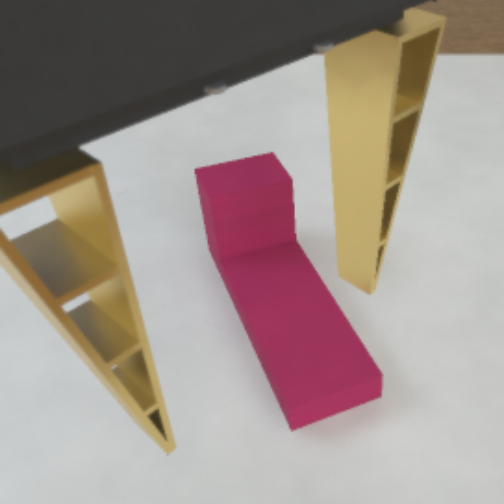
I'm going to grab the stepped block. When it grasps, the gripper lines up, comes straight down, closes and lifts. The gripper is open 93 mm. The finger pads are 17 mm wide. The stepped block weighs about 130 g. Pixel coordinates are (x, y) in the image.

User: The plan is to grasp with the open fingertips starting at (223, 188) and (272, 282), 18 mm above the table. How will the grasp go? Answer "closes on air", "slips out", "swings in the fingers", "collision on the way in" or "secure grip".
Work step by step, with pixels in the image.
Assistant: Way in: clear.
The fingers overlap it by 36 mm from their tips.
Width at the pads: 29 mm
Once gripped, the pads press on it head-on.
Weight: about 130 g
Center of mass: (269, 266), 33 mm horizontally from the middle of where it's gripped
The pads can hold that.
Answer: secure grip
